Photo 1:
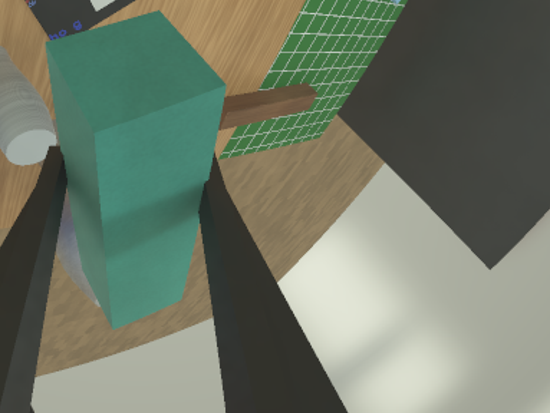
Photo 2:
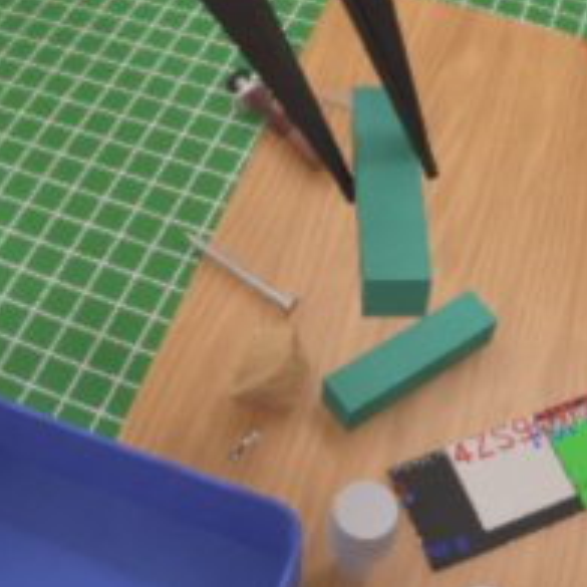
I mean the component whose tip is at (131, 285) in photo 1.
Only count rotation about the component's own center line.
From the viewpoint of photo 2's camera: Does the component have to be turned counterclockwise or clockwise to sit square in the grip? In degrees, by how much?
counterclockwise, 26.5 degrees
